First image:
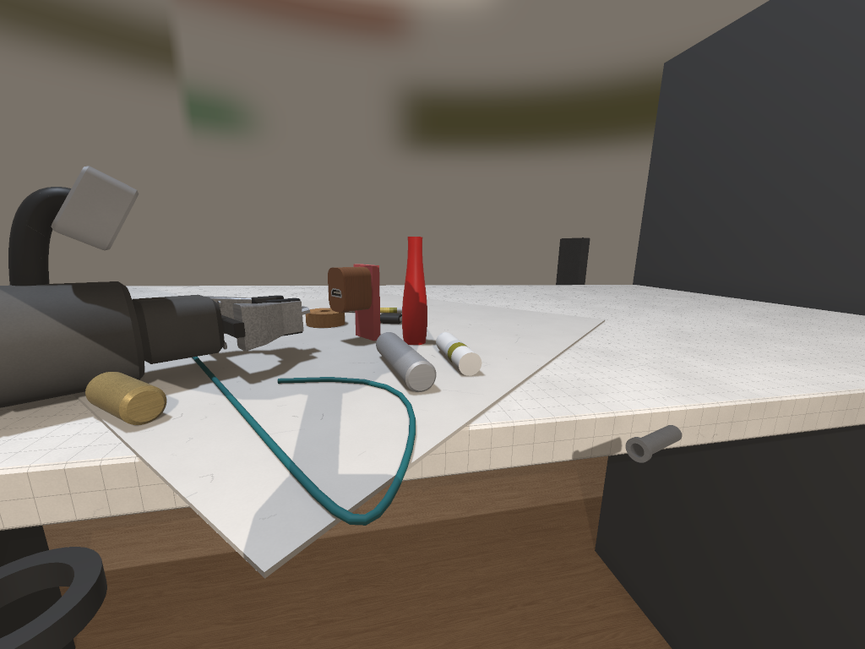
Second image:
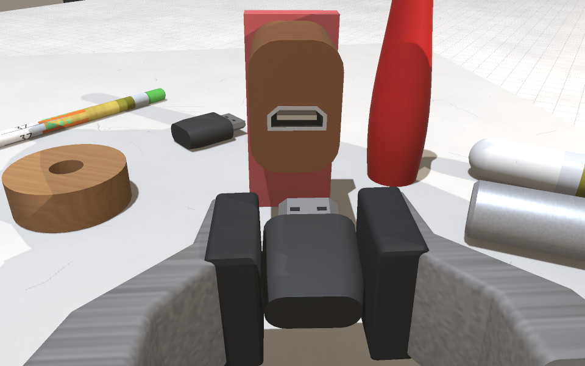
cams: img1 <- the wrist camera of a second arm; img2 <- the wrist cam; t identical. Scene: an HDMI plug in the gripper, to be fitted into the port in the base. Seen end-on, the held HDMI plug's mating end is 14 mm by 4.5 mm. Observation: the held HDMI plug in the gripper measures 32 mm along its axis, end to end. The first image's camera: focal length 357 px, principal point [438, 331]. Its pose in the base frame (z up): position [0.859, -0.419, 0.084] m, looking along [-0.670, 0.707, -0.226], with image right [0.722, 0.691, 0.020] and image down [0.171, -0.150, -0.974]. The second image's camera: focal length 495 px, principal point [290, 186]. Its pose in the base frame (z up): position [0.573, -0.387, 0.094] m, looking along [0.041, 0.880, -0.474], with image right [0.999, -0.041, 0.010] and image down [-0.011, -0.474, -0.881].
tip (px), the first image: [306, 309]
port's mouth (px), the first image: [336, 292]
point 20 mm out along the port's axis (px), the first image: [314, 294]
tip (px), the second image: [307, 204]
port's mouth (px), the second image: [297, 118]
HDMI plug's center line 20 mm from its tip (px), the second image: [310, 266]
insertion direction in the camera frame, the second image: [-0.04, -0.47, 0.88]
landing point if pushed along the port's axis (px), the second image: [300, 154]
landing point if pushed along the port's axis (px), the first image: [337, 305]

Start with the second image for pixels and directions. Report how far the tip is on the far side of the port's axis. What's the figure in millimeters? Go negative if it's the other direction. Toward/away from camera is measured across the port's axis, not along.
11.1

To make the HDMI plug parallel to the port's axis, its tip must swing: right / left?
left

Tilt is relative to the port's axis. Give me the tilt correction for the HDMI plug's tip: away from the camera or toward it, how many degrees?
Away from the camera, 9°

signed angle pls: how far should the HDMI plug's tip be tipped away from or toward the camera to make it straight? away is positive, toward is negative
+9°
